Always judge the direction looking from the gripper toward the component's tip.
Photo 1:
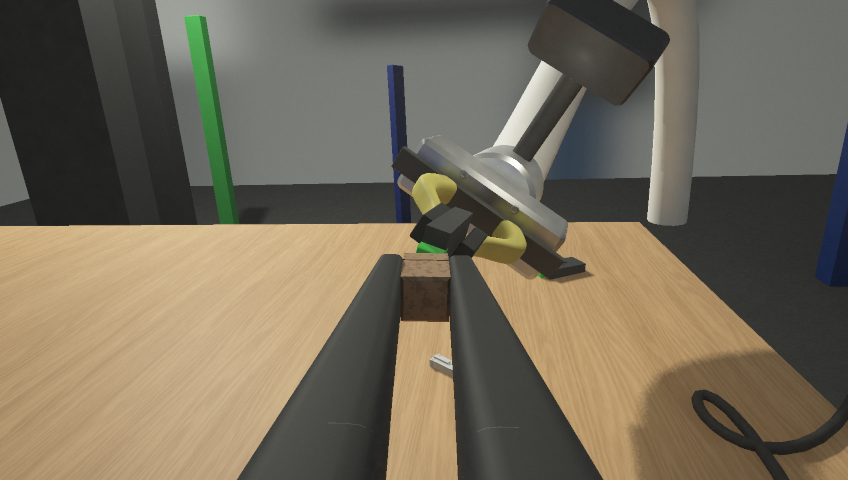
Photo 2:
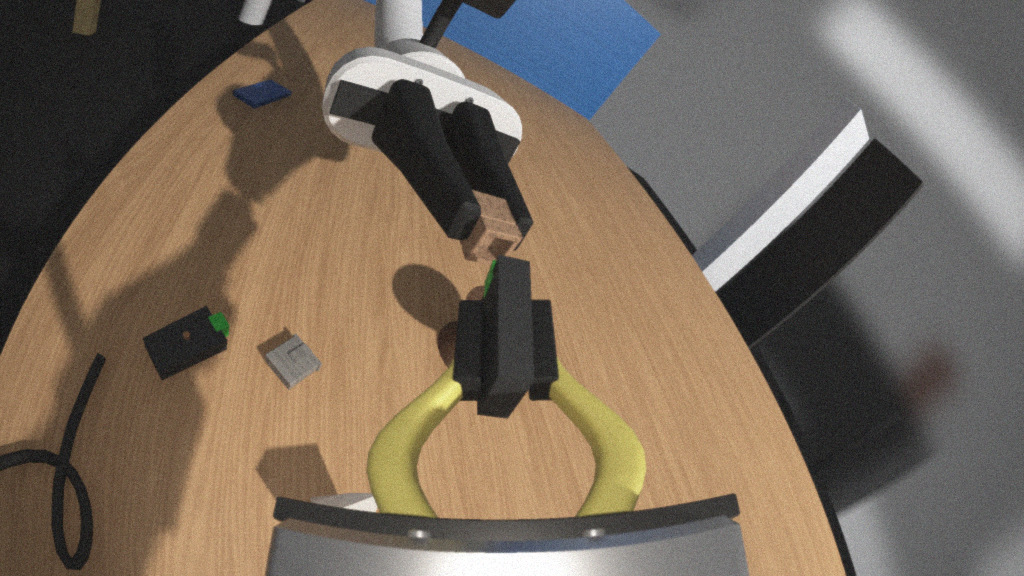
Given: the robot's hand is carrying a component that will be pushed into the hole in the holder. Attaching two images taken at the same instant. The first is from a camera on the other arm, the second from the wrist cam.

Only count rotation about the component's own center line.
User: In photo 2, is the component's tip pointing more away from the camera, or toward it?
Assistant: away
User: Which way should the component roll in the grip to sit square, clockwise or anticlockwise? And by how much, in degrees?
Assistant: anticlockwise, 17.0°
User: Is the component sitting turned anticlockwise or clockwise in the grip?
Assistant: clockwise
